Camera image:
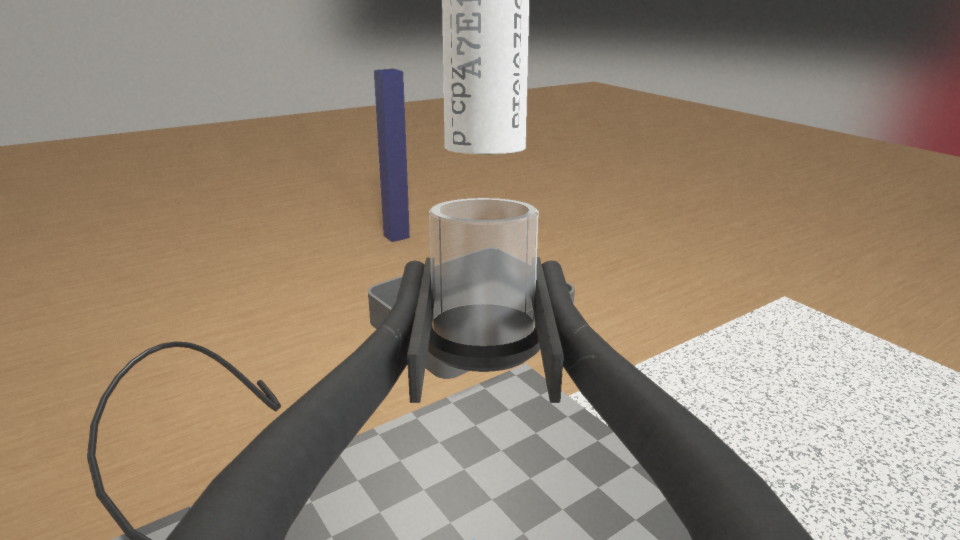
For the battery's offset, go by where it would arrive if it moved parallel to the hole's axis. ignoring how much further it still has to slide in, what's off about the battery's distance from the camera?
it's too far
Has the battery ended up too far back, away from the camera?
Yes
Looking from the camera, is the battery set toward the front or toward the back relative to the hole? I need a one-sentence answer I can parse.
It is set toward the back.
